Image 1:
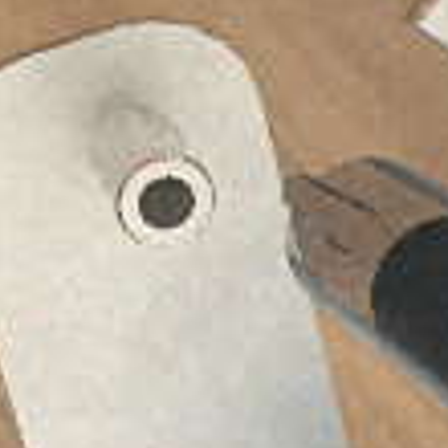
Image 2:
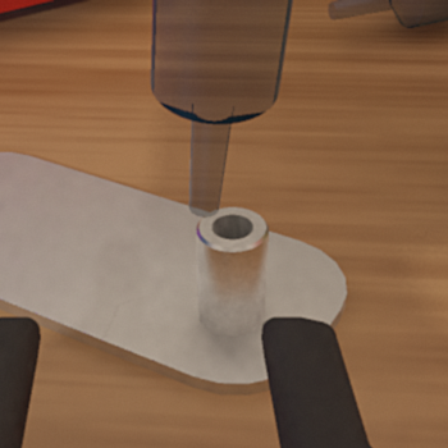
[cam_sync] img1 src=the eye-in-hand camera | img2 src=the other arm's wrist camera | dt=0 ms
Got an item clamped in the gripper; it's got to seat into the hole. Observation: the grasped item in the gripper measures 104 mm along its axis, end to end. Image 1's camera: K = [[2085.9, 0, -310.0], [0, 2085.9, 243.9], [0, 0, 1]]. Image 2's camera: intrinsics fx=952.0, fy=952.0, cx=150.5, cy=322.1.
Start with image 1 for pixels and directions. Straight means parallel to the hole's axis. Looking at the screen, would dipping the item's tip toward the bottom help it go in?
No
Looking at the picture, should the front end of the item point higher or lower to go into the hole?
higher
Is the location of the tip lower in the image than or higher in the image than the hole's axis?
Higher
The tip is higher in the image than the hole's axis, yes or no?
Yes
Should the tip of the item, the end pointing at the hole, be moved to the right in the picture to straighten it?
Yes
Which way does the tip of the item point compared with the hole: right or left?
Left
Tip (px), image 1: (299, 192)
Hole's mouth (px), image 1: (166, 203)
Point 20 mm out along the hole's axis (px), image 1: (214, 284)
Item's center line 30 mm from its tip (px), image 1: (422, 274)
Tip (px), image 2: (204, 206)
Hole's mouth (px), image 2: (232, 227)
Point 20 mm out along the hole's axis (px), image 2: (234, 90)
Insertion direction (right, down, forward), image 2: [0.05, 0.74, 0.67]
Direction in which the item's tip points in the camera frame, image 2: [-0.02, 0.64, 0.77]
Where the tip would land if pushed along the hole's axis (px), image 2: (204, 275)
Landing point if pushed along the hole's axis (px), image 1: (269, 153)
